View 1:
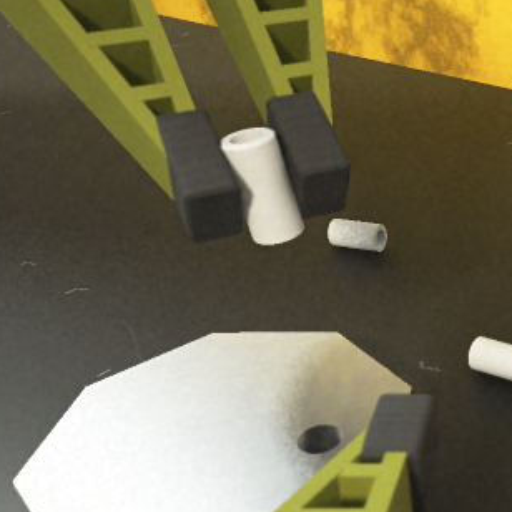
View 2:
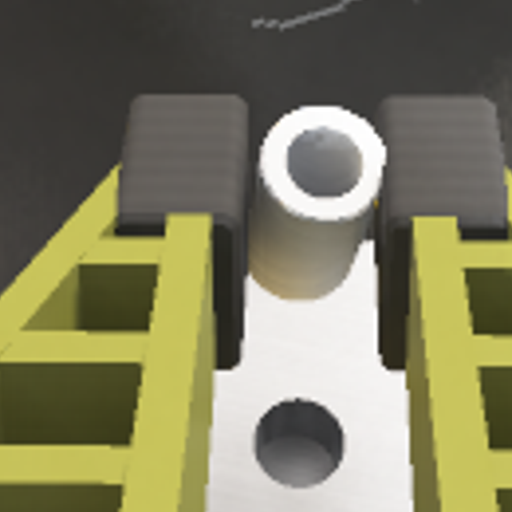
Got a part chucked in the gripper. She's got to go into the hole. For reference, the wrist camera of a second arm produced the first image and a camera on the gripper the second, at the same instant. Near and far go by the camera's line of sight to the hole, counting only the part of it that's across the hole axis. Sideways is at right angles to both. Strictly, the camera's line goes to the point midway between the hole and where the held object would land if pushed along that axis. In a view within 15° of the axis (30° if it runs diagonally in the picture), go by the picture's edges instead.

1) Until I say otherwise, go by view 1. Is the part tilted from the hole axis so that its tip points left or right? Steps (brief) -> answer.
Tip at [278, 232]
10 mm back along its center line: [258, 174]
If it were straight, that would be at [263, 173]
The difference has a component of 4.3 px left
At about 6.68 px/mm, that's 4.3 / 6.68 = 0.6 mm
Its rear end leans asin(0.6 / 10) = 3° that way, so its tip points right
Final answer: Right

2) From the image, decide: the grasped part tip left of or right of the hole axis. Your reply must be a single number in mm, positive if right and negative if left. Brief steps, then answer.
Tip at [278, 232], hole at [319, 438]
Gap along the axis ≈ 44.6 mm
Pushed straight in, it lands at [332, 439]
Its miss has a component of 12.7 px right
Scale that way ≈ 5.3 px/mm
Offset = 12.7 / 5.3 = 2.4 mm
Final answer: +2.4
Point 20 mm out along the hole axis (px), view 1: [296, 355]
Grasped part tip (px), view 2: [298, 248]
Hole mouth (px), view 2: [299, 442]
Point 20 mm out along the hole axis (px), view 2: [310, 376]
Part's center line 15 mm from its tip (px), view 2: [323, 167]
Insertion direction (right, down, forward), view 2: [-0.04, 0.45, 0.89]
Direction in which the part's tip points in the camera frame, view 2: [-0.10, 0.42, 0.90]
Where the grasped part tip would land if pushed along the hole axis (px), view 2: [276, 427]

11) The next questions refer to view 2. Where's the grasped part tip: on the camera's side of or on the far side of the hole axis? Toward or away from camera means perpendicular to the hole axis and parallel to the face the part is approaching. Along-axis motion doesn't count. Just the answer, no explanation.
Far side
